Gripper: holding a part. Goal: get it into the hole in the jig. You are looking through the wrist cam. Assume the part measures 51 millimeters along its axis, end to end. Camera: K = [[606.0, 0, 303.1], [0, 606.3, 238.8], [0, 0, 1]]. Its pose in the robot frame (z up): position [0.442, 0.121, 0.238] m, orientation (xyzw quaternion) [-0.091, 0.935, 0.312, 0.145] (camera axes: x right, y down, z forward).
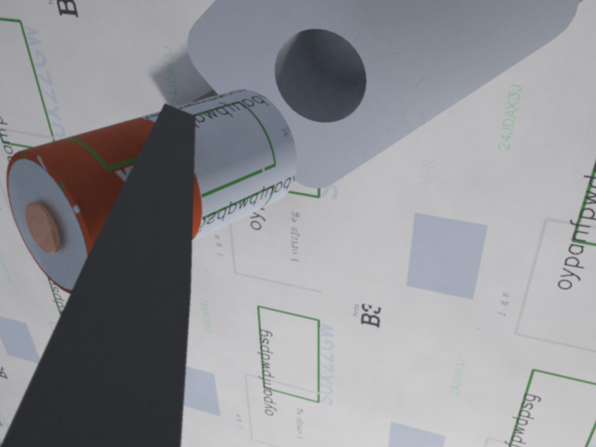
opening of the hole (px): [319, 77]
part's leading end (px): [253, 147]
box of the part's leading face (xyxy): [214, 89, 298, 202]
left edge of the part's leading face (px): [213, 132]
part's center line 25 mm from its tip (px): [164, 181]
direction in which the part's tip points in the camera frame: [0.64, -0.37, 0.68]
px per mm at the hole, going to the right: 3.4
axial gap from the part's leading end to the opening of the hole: 46.5 mm
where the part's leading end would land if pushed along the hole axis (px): [318, 74]
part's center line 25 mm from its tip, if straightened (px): [202, 205]
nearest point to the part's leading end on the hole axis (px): [255, 151]
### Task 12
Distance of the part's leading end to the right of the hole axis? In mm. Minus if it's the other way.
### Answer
-0.4
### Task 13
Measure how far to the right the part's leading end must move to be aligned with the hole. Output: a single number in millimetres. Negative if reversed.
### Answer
0.4
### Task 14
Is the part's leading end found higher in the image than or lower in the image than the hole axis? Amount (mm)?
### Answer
0.8 mm higher
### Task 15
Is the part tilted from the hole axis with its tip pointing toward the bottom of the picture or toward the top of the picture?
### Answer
down
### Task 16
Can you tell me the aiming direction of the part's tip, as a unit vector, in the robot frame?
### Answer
[-0.36, 0.07, -0.93]
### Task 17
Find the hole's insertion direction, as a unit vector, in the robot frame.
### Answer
[0.00, 0.00, -1.00]
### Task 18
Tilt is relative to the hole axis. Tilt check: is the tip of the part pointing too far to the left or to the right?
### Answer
right
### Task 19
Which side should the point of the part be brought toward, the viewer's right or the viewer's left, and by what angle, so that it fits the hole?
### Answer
The viewer's left, 20.8°
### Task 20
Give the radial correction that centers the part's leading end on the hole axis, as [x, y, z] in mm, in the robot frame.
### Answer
[-0.5, 0.8, 0.0]
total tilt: 21.6 deg
